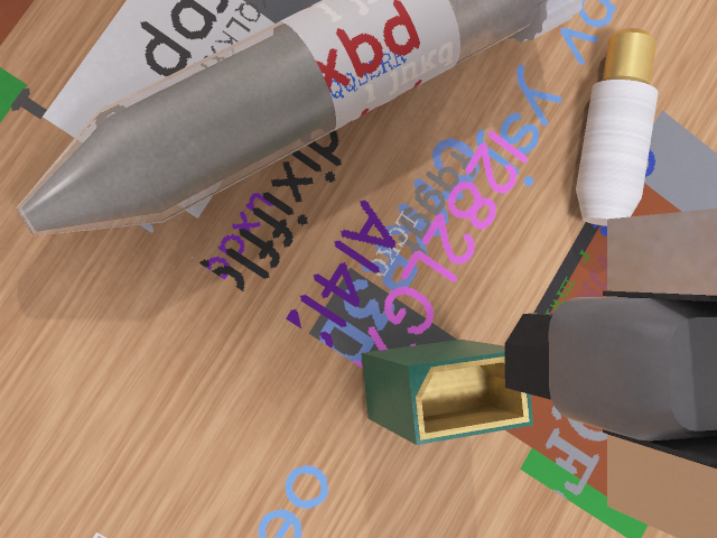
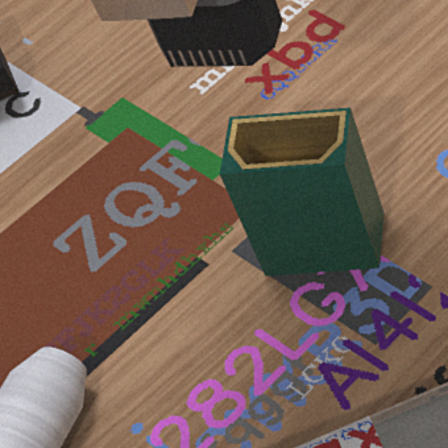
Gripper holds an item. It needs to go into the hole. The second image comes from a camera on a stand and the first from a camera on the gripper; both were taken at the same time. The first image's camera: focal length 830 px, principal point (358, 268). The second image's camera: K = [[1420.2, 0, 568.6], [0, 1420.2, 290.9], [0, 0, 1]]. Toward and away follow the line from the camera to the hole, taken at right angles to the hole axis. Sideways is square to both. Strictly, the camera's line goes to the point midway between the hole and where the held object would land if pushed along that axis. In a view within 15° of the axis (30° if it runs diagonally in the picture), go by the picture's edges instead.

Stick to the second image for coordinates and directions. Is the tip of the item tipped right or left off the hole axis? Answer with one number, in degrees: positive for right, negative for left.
0
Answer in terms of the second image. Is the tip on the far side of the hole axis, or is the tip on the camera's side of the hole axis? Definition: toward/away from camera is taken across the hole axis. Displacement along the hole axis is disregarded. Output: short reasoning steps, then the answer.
The second image: tip at (219, 44), hole at (285, 140)
The first image: tip at (565, 348), hole at (472, 396)
Let g be the gap along the axis, d the offset away from the second image's camera, and s the offset to the right in the second image
s ≈ -4.9 mm
In the second image it looks 18.8 mm out along the axis: 0.71 g + 0.7 d + 0.01 s = 18.8
In the first image it looks -10.9 mm across the axis (down is positive): 0.7 d + 0.72 s = -10.9
Solving: g = 36.9 mm, d = -10.5 mm
So: camera's side
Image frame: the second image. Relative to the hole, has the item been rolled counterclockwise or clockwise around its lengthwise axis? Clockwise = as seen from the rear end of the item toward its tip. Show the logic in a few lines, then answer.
Across its tip, its midline runs from (162, 45) to (276, 43)
Matched to the hole, that would run from (161, 49) to (277, 39)
So it's rolled about 6° clockwise
So: clockwise
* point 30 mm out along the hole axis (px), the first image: (547, 419)
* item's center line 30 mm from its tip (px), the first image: (698, 366)
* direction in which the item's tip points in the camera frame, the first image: [-0.27, 0.02, 0.96]
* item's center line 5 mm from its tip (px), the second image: (210, 22)
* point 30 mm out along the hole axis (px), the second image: (242, 27)
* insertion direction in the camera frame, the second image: [0.10, 0.59, 0.80]
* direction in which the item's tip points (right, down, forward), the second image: [0.10, 0.59, 0.80]
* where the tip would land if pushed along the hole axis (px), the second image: (276, 186)
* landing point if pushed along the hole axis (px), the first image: (468, 335)
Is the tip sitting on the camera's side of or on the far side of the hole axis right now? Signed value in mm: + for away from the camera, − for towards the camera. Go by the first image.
-3.3
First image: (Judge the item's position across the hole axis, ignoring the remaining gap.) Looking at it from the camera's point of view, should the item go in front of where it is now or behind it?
behind
